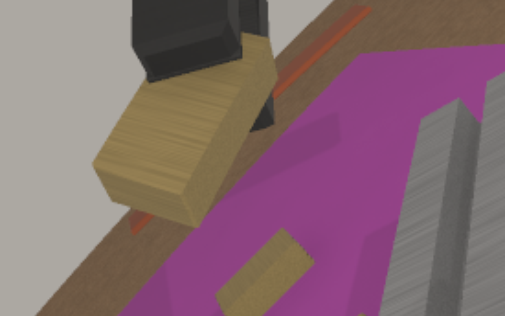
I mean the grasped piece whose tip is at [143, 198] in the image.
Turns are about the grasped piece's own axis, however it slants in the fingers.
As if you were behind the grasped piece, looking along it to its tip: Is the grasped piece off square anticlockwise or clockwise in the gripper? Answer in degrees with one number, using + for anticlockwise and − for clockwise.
6.0
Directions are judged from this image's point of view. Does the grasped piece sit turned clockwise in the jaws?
yes
